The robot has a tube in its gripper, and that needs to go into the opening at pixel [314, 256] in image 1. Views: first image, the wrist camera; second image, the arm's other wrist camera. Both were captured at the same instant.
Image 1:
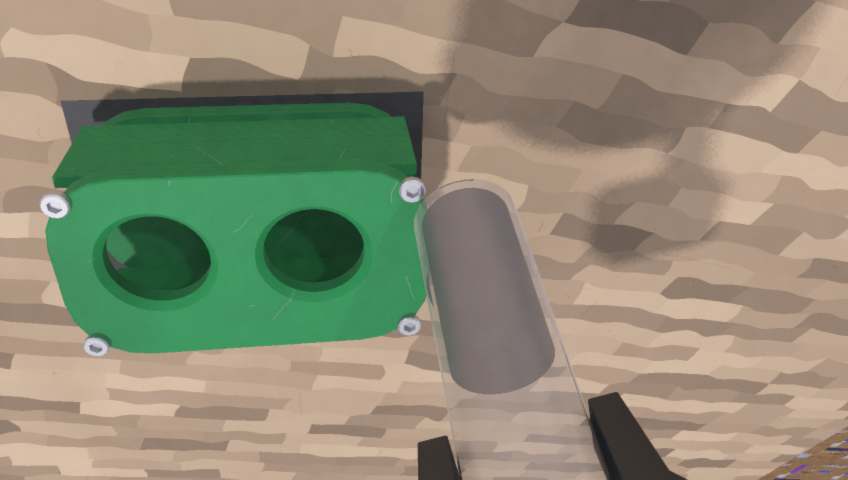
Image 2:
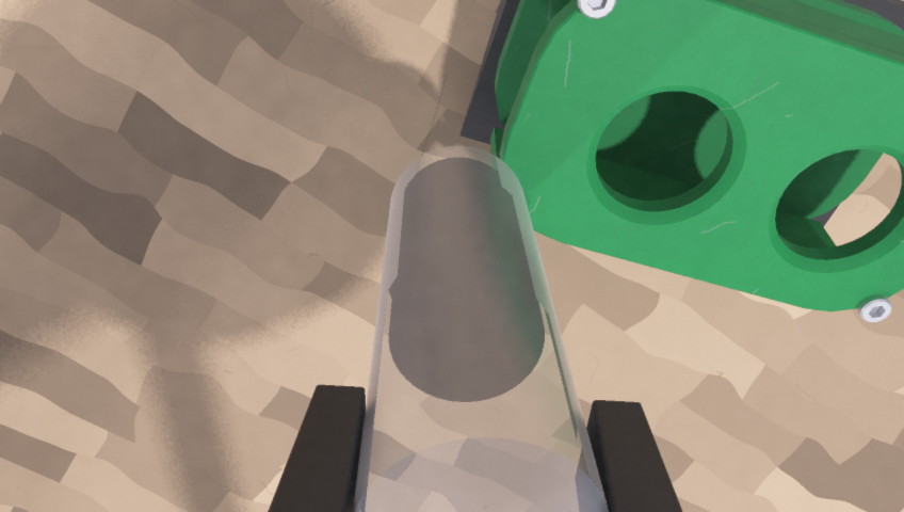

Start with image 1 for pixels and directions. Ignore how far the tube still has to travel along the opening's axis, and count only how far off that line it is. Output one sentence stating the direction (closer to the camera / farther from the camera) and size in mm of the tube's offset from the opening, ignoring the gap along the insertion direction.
The tube is 11.6 mm closer to the camera.

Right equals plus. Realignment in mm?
-39.1 mm

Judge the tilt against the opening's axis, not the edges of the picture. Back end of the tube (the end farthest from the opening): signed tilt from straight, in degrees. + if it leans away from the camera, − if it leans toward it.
8°
